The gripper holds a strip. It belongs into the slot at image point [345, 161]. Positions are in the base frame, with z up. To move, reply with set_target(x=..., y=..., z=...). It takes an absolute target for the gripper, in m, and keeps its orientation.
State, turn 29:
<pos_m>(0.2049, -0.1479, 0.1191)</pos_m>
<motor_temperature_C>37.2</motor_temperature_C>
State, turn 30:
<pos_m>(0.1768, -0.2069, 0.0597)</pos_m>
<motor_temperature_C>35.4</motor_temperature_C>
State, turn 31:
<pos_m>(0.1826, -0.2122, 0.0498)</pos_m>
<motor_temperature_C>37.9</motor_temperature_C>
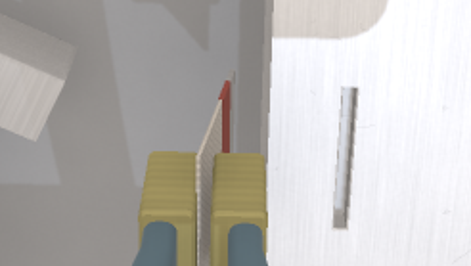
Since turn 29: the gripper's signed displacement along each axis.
(-0.0223, -0.0643, -0.0693)

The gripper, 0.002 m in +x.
set_target(x=0.1846, y=-0.2122, z=0.0498)

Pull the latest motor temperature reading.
37.9 C
